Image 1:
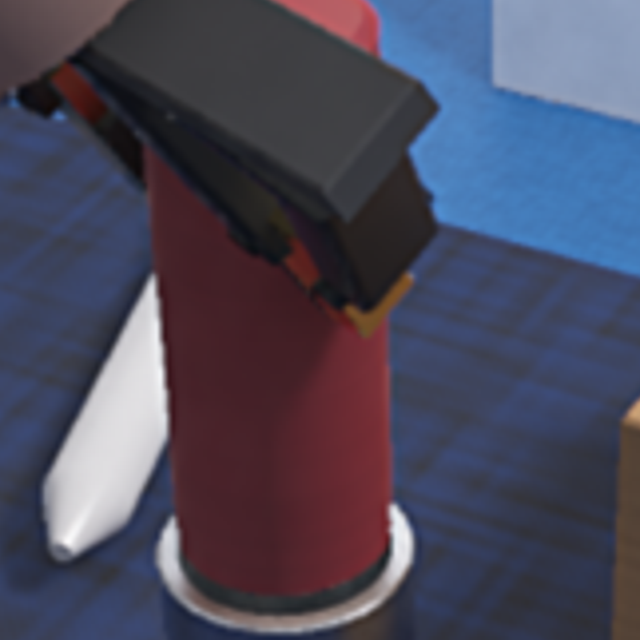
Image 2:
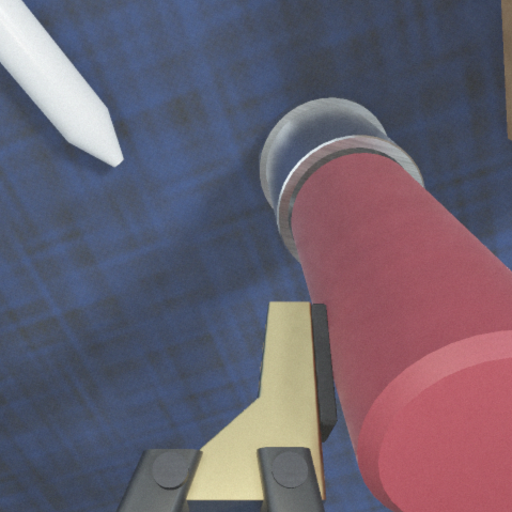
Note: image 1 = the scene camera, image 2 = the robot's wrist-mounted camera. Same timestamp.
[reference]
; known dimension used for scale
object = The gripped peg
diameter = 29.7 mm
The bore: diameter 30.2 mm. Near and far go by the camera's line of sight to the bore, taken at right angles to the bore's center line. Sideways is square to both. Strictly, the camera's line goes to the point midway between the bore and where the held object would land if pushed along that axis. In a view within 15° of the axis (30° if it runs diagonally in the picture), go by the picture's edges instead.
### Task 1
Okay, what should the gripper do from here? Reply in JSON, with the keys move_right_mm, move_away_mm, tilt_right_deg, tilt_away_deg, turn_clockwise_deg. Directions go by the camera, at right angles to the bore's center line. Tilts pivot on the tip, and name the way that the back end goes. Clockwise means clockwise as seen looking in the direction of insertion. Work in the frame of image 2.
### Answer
{"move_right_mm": -0.1, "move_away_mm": -0.2, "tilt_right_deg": 0, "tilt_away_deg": 0, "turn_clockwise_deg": 0}
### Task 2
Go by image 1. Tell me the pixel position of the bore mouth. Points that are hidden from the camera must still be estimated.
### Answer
(285, 546)
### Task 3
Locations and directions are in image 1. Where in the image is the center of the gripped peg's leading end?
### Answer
(284, 536)
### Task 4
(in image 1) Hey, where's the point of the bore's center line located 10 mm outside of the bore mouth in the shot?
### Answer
(281, 489)
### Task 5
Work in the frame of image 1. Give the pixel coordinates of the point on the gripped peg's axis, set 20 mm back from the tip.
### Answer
(278, 420)
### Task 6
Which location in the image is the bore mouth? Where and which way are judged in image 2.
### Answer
(351, 212)
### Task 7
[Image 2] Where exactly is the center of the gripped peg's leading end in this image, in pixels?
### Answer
(353, 215)
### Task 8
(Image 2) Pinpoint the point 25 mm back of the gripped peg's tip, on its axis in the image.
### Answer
(378, 257)
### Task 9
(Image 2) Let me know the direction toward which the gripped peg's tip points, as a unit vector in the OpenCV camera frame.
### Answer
[0.00, -0.51, 0.86]
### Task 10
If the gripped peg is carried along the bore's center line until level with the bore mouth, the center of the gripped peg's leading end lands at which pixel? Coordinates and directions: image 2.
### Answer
(351, 212)
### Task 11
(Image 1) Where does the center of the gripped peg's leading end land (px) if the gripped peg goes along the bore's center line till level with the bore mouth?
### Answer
(285, 547)
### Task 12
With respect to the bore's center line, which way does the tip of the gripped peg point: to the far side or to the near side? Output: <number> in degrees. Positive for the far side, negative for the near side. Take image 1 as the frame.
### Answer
-0.1
